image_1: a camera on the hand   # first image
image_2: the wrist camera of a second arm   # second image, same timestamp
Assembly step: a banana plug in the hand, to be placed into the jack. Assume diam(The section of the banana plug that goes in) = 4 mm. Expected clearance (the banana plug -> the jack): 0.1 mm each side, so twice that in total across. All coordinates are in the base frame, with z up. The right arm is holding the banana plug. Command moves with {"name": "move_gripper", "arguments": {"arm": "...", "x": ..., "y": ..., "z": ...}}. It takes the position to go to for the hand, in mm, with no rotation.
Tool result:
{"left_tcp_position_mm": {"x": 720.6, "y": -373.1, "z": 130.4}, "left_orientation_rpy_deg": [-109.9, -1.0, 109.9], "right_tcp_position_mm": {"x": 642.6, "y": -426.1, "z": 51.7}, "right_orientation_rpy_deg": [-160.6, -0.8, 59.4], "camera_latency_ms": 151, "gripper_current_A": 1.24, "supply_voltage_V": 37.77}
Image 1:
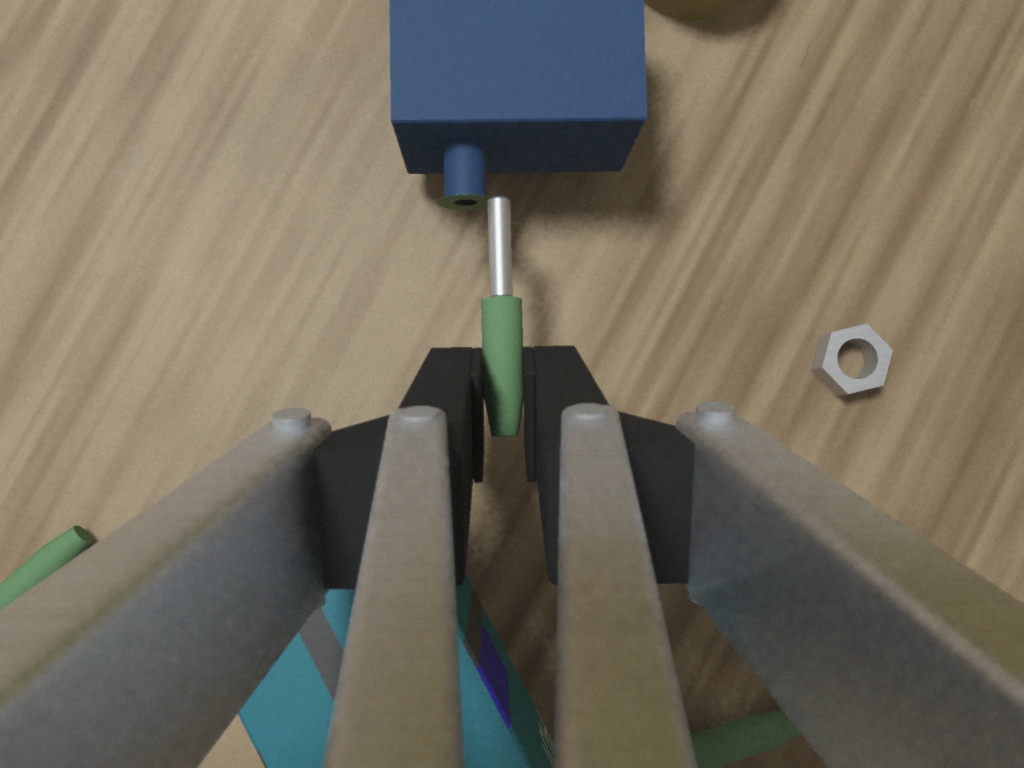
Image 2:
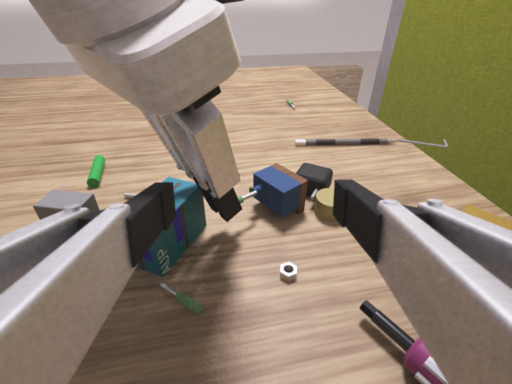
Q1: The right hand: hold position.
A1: {"name": "move_gripper", "arguments": {"arm": "right", "x": 642.6, "y": -426.1, "z": 51.7}}
